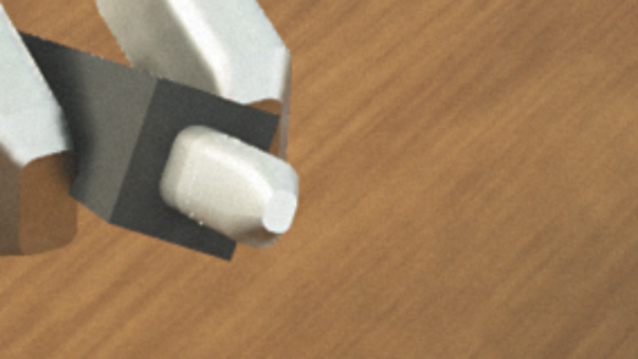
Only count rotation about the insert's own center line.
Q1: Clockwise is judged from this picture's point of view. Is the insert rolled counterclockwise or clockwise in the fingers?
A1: clockwise
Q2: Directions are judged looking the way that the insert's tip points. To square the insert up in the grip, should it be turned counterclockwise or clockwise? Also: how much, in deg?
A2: clockwise, 31°
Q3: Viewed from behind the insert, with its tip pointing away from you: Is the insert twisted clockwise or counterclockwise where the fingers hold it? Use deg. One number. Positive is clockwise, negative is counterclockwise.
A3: -31
